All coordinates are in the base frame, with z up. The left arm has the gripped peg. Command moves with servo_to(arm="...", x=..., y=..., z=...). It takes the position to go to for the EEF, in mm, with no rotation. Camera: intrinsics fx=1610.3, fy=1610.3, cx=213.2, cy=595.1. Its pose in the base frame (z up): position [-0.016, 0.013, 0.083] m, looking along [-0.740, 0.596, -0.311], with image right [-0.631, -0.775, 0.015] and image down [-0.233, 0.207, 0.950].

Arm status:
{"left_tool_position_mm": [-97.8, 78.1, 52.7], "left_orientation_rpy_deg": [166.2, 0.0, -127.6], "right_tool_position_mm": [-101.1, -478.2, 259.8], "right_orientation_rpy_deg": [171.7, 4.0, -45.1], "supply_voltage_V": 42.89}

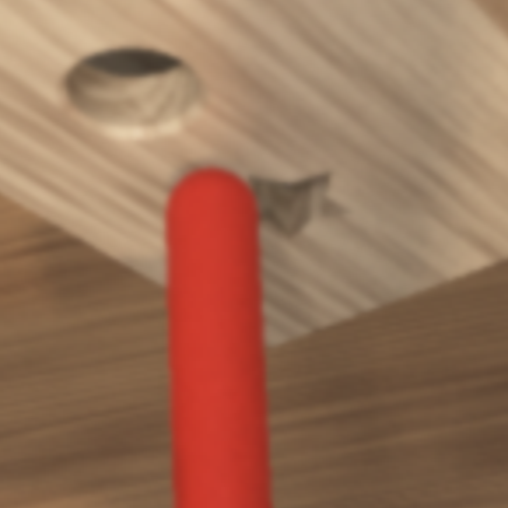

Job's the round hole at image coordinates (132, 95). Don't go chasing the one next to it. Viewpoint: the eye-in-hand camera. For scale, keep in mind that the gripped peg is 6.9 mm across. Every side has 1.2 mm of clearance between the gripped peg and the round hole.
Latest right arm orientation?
[171.7, 4.0, -45.1]
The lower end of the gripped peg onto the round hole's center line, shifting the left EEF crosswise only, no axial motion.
servo_to(arm="left", x=-87.1, y=76.2, z=52.7)
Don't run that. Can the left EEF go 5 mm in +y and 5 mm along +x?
servo_to(arm="left", x=-92.8, y=83.1, z=52.7)
